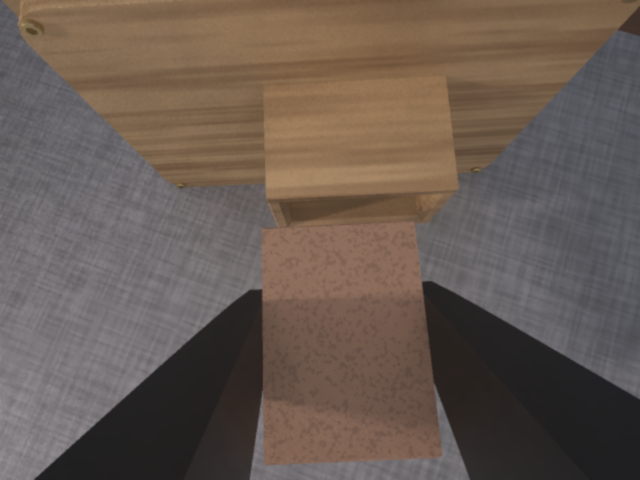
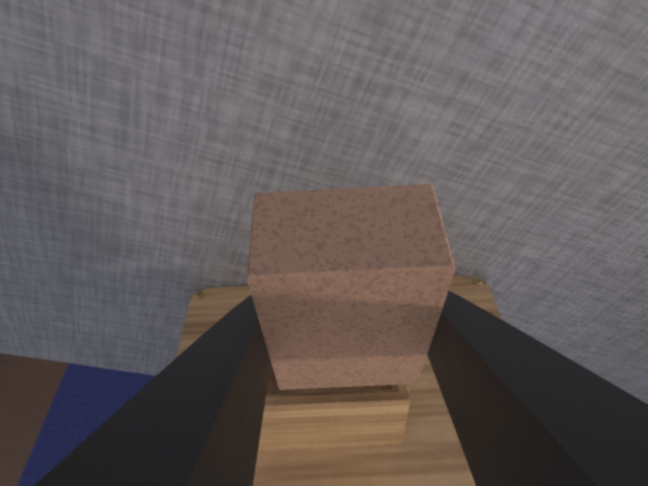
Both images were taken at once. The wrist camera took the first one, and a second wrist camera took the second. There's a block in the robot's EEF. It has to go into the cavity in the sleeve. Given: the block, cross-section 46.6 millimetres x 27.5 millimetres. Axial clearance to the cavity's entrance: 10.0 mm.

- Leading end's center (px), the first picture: (337, 238)
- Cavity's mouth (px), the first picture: (357, 212)
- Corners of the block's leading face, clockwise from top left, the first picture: (264, 228), (411, 220), (398, 247), (274, 253)
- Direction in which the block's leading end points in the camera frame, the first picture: [-0.04, -0.95, 0.31]
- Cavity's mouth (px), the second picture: (324, 354)
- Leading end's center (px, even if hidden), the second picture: (345, 350)
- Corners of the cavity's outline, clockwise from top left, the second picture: (263, 326), (382, 320), (392, 386), (258, 392)
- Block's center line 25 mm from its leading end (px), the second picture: (345, 314)
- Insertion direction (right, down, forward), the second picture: [0.05, 0.70, 0.71]
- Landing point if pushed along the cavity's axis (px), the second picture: (345, 364)
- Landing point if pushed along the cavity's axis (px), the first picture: (335, 210)
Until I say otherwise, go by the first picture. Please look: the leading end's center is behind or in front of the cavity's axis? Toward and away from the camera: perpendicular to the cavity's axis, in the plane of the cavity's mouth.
In front
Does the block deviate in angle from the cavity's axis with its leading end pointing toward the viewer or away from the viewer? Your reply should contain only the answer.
Away
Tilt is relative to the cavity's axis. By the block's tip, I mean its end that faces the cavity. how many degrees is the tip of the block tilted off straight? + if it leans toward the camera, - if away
-6.5°
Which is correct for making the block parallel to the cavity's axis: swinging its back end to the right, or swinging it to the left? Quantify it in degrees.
0.4° left
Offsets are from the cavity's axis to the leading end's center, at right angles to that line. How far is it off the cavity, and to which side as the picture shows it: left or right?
7.5 mm to the left
